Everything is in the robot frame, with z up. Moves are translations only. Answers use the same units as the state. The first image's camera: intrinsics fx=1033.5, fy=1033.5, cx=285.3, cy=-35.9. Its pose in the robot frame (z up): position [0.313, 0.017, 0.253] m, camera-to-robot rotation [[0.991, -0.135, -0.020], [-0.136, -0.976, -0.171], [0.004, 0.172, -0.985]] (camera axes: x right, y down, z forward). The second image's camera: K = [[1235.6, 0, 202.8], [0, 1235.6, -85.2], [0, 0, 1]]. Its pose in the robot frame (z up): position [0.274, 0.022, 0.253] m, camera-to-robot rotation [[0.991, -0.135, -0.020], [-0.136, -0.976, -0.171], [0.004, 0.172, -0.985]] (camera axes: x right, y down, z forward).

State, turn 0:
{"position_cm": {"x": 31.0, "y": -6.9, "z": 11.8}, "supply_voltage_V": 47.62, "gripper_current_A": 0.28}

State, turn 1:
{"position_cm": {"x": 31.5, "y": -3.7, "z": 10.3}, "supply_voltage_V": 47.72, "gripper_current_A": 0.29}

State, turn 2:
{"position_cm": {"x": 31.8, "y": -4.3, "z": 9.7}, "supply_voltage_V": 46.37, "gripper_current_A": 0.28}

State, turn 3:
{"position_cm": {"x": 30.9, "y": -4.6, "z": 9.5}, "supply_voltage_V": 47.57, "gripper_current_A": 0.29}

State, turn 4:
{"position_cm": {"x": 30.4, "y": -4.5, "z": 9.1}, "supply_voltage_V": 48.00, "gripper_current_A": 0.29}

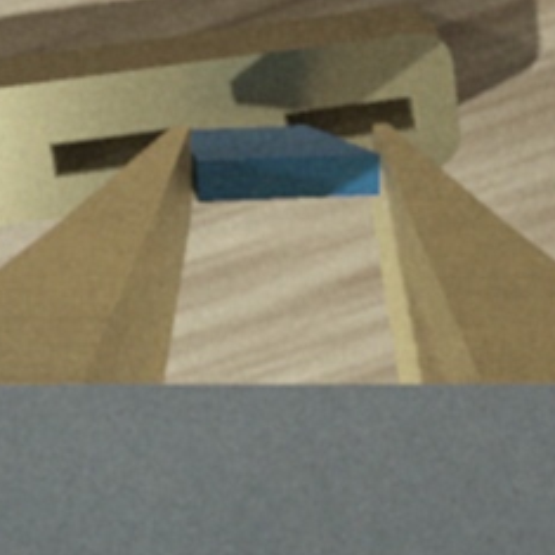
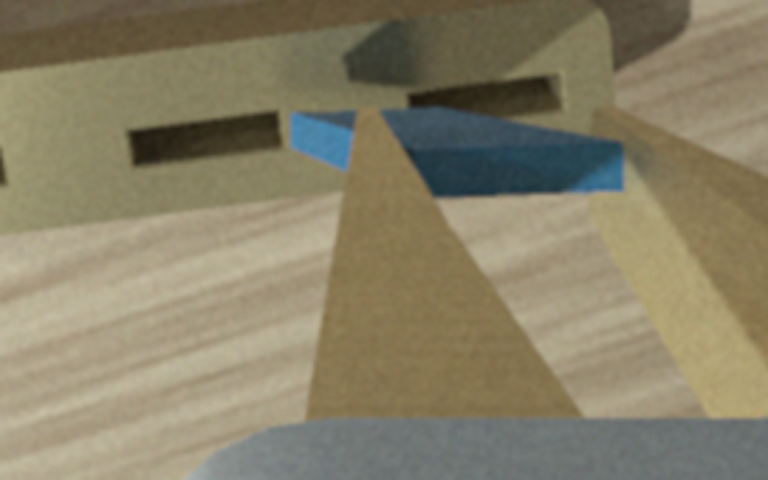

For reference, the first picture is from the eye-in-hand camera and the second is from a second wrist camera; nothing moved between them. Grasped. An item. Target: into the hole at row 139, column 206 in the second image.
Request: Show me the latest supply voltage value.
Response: 48.00 V

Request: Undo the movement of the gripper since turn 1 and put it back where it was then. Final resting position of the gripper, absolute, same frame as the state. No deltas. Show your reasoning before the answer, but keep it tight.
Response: Now at {"x": 30.4, "y": -4.5, "z": 9.1}
Move by {"x": 1.1, "y": 0.8, "z": 1.2}
x: 30.4 + 1.1 = 31.5
y: -4.5 + 0.8 = -3.7
z: 9.1 + 1.2 = 10.3
Final answer: {"x": 31.5, "y": -3.7, "z": 10.3}

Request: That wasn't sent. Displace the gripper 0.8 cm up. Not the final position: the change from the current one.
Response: {"x": 0.0, "y": 0.0, "z": 0.8}

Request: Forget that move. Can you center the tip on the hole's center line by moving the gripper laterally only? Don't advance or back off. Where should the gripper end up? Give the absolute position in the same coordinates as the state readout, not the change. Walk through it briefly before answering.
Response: Now at {"x": 30.4, "y": -4.5, "z": 9.1}
Move by {"x": -2.9, "y": -0.3, "z": 0.0}
x: 30.4 - 2.9 = 27.5
y: -4.5 - 0.3 = -4.8
z: 9.1 + 0.0 = 9.1
Final answer: {"x": 27.5, "y": -4.8, "z": 9.1}
